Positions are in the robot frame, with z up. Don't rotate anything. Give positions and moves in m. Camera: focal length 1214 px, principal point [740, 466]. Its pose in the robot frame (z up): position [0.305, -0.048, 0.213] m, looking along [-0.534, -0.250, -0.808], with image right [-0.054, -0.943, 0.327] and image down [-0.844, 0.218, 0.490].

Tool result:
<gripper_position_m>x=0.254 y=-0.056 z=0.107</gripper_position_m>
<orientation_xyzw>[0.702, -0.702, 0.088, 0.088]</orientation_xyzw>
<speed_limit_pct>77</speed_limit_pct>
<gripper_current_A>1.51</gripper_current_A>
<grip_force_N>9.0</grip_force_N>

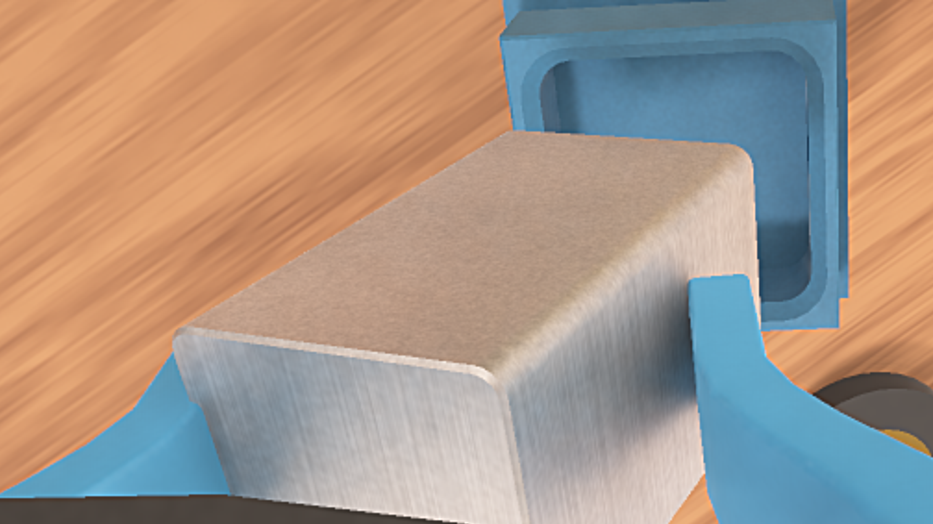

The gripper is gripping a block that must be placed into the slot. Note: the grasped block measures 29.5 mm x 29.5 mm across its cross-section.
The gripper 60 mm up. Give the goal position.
x=0.254 y=-0.056 z=0.167

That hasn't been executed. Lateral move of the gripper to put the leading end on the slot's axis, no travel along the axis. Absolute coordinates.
x=0.253 y=-0.059 z=0.108
